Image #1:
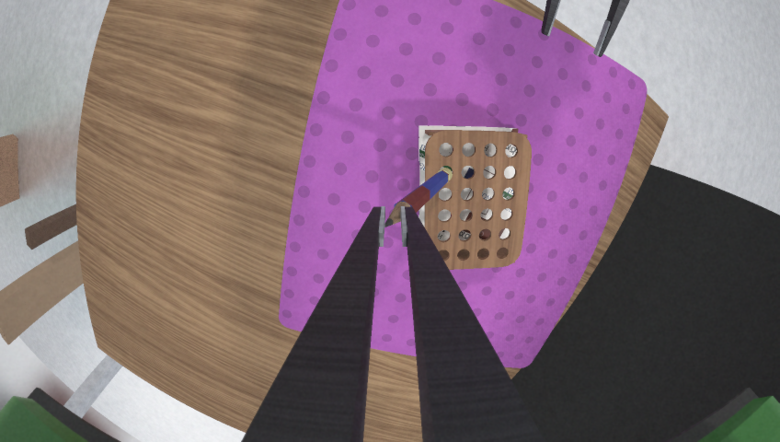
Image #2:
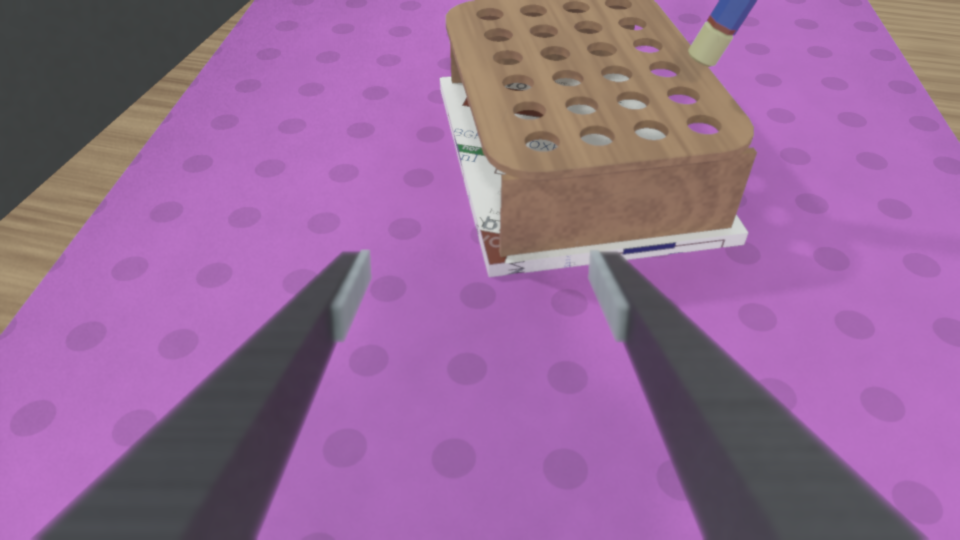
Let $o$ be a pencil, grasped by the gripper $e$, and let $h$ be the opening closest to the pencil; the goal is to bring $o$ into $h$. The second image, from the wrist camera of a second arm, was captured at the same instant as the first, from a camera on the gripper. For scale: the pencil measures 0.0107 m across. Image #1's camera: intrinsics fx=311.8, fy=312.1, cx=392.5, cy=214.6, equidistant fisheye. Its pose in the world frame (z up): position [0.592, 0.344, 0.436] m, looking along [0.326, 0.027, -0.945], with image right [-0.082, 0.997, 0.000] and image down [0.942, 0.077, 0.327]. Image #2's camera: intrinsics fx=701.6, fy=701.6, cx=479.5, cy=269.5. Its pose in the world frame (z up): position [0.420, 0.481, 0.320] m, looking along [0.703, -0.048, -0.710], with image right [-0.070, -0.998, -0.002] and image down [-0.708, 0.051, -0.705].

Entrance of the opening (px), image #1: (445, 172)
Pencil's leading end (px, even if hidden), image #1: (445, 174)
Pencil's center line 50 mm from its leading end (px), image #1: (429, 188)
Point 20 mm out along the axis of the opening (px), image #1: (450, 177)
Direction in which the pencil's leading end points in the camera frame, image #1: [0.37, -0.30, 0.88]
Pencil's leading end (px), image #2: (700, 59)
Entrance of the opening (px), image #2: (683, 95)
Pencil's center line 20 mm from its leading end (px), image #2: (734, 6)
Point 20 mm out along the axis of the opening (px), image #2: (695, 43)
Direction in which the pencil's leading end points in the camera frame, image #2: [-0.36, 0.69, 0.62]
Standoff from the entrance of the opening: 14.6 mm
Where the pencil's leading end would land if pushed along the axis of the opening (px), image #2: (691, 96)
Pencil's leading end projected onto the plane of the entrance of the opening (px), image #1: (443, 170)
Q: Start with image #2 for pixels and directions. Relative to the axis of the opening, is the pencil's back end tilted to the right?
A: Yes
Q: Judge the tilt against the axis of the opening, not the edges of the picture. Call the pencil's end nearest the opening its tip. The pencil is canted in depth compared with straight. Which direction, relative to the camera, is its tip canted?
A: Toward the camera
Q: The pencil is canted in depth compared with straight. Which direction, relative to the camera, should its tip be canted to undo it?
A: Away from the camera
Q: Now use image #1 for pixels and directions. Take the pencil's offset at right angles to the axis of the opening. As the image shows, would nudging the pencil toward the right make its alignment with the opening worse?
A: No
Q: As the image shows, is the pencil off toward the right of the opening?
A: No
